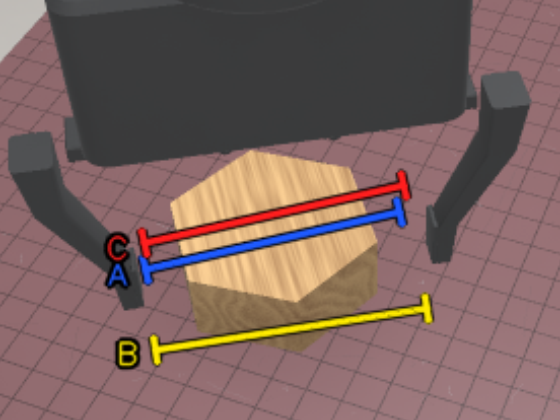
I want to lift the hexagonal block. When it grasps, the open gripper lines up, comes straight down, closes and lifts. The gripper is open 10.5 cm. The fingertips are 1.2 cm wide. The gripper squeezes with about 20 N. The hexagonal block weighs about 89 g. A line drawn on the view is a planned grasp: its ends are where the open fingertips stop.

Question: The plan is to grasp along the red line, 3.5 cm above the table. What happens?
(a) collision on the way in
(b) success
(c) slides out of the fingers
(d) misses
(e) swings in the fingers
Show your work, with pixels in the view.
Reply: Open fingertips: [144, 243] and [403, 185]
Way in: clear.
Between the pads: nothing. They close 0.5 cm short of it.
Answer: d
